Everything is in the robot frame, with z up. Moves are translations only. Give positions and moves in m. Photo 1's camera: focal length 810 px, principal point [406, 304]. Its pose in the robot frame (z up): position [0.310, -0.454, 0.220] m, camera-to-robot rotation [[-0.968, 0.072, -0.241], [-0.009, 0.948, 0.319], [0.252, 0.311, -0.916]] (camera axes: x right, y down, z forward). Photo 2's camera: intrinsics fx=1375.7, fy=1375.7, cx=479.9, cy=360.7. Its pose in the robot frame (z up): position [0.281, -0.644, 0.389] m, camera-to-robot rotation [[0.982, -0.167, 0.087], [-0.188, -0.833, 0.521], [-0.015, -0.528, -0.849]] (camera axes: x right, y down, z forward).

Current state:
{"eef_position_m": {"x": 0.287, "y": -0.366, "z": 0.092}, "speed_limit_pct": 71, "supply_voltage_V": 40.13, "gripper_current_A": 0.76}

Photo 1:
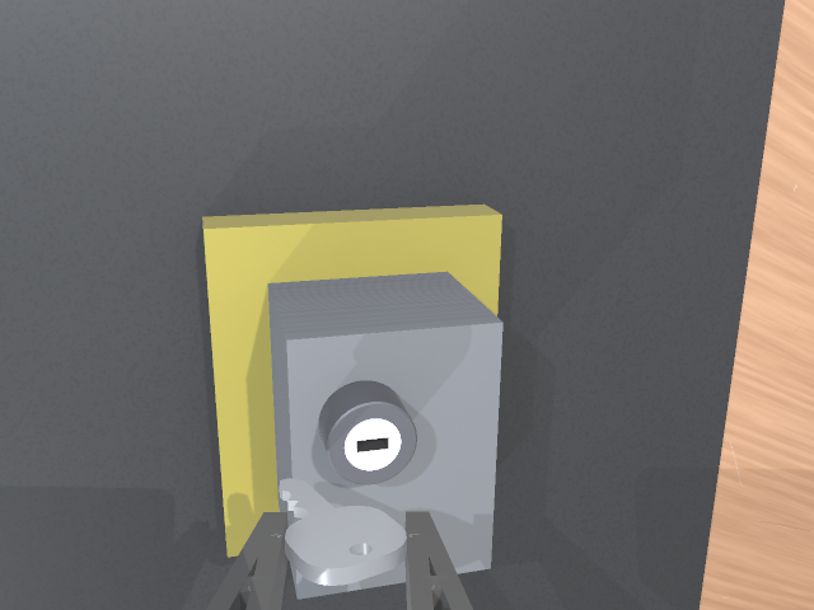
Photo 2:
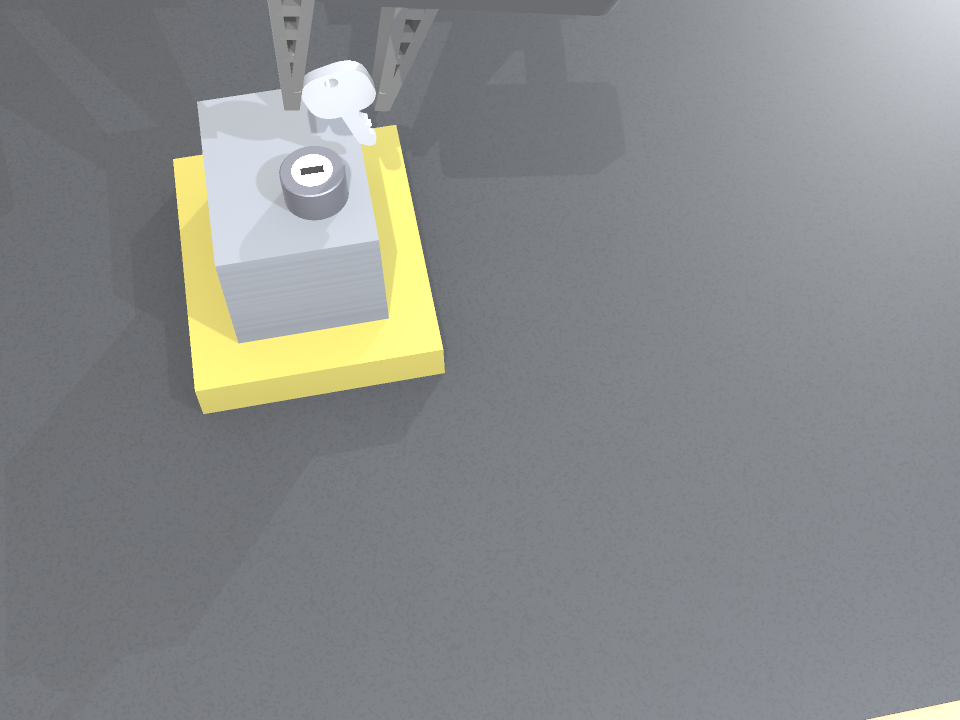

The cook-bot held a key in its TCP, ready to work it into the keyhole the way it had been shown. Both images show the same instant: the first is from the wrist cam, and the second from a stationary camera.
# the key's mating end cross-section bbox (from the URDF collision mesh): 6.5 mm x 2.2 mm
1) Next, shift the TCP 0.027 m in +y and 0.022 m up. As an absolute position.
{"x": 0.287, "y": -0.339, "z": 0.114}

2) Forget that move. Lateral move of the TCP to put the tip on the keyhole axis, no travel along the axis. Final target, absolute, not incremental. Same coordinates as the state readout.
{"x": 0.268, "y": -0.372, "z": 0.092}
